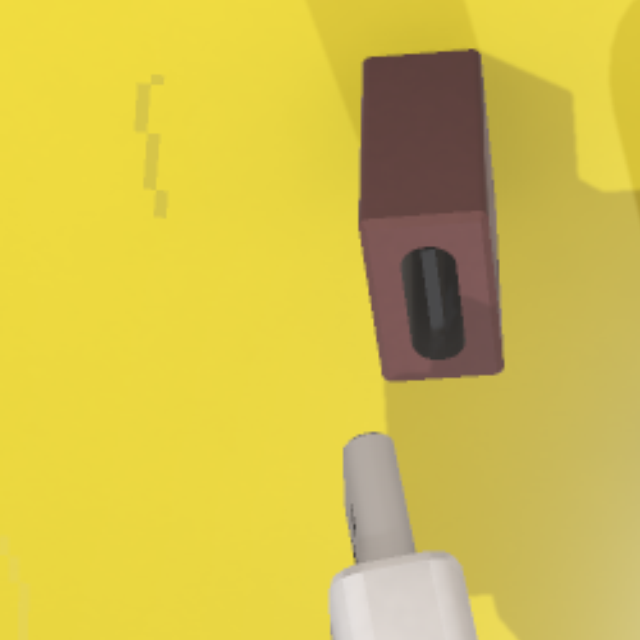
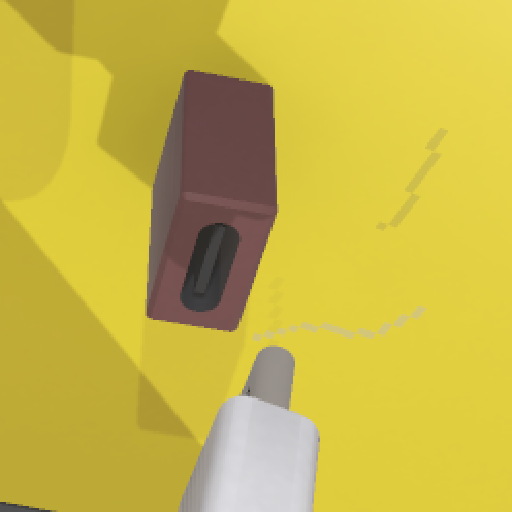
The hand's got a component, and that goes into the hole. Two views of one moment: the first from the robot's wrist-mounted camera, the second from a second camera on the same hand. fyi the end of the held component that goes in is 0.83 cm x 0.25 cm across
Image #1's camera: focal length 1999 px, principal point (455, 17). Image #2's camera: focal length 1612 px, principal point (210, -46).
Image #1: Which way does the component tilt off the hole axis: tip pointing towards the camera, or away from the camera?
towards

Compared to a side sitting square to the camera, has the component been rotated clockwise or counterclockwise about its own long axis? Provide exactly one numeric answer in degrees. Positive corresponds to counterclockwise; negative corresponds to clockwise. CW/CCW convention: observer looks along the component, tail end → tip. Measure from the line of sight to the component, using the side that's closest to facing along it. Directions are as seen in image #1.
-5

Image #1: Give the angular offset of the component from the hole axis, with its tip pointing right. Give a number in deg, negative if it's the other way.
-11

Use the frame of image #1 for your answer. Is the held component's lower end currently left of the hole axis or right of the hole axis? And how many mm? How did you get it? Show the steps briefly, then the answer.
Tip at (368, 472), hole at (433, 304)
Gap along the axis ≈ 10.6 mm
Pushed straight in, it lands at (370, 312)
Its miss has a component of 62.9 px left
Scale that way ≈ 18.75 px/mm
Offset = 62.9 / 18.75 = 3.4 mm
Answer: left, 3.4 mm

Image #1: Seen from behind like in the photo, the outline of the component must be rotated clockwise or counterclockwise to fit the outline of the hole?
counterclockwise

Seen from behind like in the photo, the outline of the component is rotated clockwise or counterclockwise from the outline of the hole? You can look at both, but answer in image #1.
clockwise

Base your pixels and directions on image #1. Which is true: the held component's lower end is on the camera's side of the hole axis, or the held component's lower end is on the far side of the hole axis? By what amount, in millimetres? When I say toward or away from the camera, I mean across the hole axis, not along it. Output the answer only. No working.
far side, 0.6 mm
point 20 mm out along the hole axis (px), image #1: (438, 630)
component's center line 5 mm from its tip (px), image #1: (386, 565)
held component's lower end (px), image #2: (260, 395)
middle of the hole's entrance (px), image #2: (209, 268)
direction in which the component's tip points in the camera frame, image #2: [0.13, -0.37, 0.92]
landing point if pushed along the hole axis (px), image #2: (258, 273)
